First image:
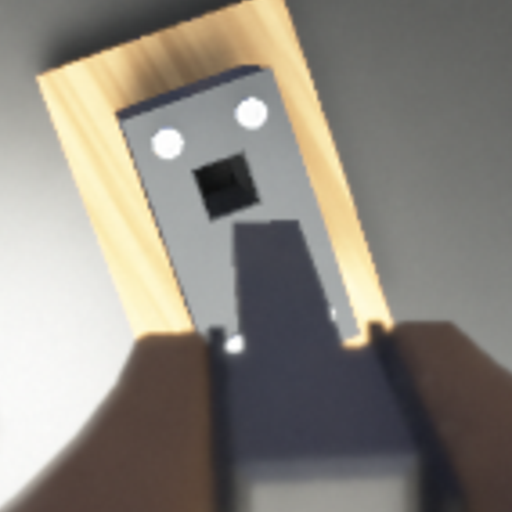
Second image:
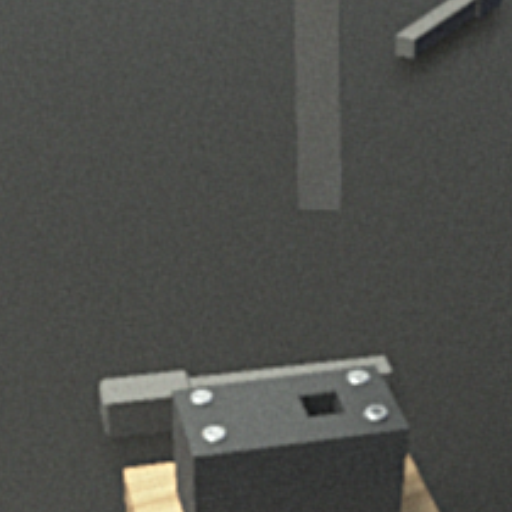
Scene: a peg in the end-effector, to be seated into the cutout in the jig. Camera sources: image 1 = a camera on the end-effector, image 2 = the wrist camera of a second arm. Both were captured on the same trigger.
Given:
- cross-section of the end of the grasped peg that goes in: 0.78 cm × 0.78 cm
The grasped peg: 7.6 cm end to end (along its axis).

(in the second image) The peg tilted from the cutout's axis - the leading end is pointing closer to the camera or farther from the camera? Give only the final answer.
Closer
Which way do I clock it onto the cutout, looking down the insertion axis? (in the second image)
Counterclockwise
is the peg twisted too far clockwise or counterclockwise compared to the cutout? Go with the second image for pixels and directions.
clockwise
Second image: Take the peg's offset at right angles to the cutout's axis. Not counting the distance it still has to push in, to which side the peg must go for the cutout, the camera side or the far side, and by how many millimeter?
To the camera side, 1.7 mm.
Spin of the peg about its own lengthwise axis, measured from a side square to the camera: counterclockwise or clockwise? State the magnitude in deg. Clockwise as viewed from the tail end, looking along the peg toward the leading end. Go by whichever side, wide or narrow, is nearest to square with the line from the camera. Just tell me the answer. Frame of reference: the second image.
Clockwise, 2°
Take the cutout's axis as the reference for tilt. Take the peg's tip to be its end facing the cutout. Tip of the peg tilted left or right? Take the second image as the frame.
Right
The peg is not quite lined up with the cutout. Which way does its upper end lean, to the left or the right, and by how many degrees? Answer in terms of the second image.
To the left, 3°
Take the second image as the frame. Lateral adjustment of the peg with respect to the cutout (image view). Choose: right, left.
Right
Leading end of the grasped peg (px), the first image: (265, 252)
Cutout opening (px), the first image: (226, 186)
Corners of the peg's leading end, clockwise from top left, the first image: (231, 222), (297, 219), (299, 283), (234, 286)
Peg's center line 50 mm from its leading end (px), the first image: (297, 397)
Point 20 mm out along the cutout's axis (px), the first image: (246, 203)
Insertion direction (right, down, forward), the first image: [-0.10, -0.21, 0.97]
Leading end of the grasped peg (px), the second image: (319, 203)
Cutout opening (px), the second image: (322, 403)
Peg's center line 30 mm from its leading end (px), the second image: (318, 44)
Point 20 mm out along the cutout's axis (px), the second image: (326, 322)
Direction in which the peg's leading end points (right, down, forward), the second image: [0.09, 0.84, 0.54]
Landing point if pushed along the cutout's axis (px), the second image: (311, 398)
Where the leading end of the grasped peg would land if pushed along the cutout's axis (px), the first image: (216, 202)
